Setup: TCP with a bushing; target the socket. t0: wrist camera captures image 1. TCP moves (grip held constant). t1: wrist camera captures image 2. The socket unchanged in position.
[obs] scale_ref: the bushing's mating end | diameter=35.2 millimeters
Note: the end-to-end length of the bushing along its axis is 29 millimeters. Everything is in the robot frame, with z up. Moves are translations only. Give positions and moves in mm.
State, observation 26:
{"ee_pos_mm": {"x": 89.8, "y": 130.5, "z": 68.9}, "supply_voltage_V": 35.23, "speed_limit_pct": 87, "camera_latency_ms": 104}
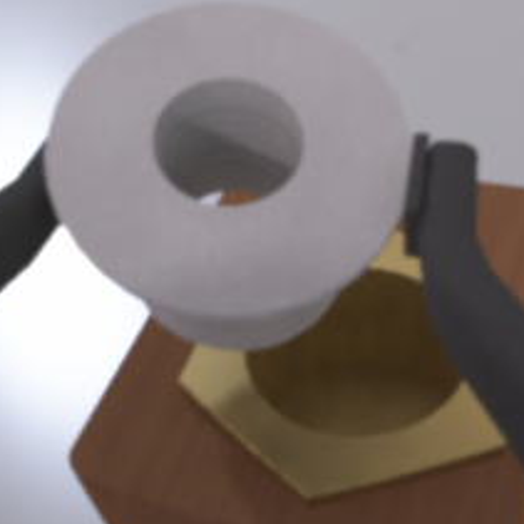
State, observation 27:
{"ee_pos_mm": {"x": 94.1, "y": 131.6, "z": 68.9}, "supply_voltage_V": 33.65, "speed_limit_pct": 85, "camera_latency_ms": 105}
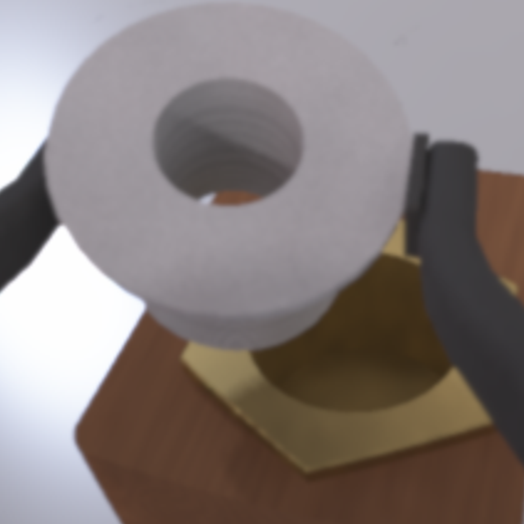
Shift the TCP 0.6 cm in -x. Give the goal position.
{"x": 88.1, "y": 131.6, "z": 68.9}
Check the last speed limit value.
85%
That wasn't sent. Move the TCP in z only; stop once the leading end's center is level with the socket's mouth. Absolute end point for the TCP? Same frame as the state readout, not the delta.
{"x": 94.1, "y": 131.6, "z": 54.5}
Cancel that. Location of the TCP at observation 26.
{"x": 89.8, "y": 130.5, "z": 68.9}
